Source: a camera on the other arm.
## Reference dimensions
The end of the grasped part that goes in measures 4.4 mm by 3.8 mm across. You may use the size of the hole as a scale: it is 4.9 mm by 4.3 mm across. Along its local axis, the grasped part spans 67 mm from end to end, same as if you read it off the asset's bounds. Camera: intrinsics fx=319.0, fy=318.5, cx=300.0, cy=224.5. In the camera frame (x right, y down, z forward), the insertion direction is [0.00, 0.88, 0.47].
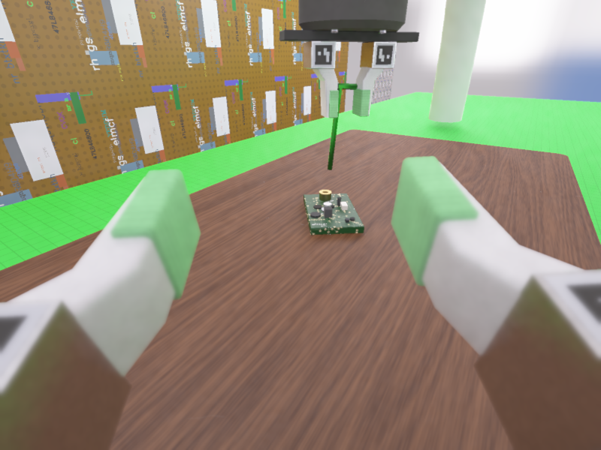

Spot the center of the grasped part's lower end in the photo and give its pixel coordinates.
[329, 169]

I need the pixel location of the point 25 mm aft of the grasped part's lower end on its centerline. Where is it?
[333, 139]

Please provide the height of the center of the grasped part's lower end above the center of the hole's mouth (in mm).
16.0 mm

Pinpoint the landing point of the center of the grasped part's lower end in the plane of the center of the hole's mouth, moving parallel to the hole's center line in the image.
[328, 187]

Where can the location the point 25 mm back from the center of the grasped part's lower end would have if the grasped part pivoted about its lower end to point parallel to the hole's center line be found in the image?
[331, 139]

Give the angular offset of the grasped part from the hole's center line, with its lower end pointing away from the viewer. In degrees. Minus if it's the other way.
0

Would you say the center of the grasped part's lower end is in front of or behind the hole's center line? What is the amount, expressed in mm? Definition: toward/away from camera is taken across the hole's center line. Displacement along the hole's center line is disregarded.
Unclear from this view: somewhere between 9.0 mm behind and 19.0 mm behind. I'd look again from closer, or from another side.
